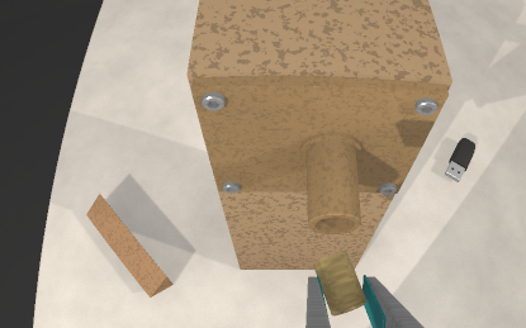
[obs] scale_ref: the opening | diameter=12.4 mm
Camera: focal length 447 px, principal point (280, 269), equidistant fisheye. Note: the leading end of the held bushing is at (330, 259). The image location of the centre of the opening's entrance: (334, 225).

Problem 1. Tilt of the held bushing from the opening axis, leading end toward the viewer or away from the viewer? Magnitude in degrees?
Toward, 3.7°

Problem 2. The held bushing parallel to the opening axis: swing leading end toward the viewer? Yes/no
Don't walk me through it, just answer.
No

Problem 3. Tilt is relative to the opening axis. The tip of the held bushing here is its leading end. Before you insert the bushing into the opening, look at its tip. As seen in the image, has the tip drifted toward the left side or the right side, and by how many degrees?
The left side, 18.6 degrees

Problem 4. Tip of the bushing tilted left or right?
Left

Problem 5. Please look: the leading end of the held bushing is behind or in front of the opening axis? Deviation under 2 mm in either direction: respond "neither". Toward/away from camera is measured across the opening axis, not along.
Behind

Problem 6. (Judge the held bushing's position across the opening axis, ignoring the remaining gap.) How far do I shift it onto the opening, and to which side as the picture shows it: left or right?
1.7 mm to the right
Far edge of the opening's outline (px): (334, 232)
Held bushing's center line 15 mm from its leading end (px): (347, 304)
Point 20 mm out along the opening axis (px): (337, 287)
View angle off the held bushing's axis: 76.4°
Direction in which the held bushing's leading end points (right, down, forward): [-0.32, -0.91, 0.25]

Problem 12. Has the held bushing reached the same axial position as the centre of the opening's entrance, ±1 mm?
No
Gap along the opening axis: 9.9 mm
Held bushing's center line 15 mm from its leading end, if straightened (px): (332, 306)
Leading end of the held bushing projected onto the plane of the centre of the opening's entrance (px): (329, 230)
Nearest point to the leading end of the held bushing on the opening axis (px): (335, 255)
